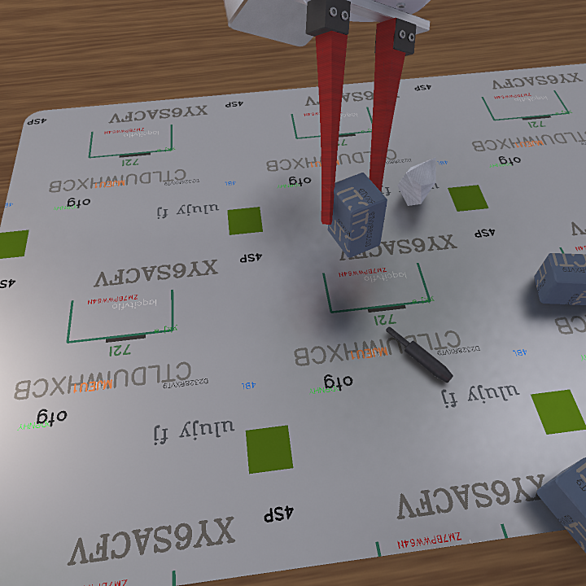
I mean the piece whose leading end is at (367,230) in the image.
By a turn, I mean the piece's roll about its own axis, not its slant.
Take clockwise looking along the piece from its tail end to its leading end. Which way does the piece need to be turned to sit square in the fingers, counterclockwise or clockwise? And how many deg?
Counterclockwise, 27.5°
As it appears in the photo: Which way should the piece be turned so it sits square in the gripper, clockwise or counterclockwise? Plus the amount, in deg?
Clockwise, 27.5°
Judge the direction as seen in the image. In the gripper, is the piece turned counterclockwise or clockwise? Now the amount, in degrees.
Counterclockwise, 27.5°
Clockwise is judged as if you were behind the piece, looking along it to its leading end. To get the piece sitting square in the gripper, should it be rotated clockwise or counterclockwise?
Counterclockwise
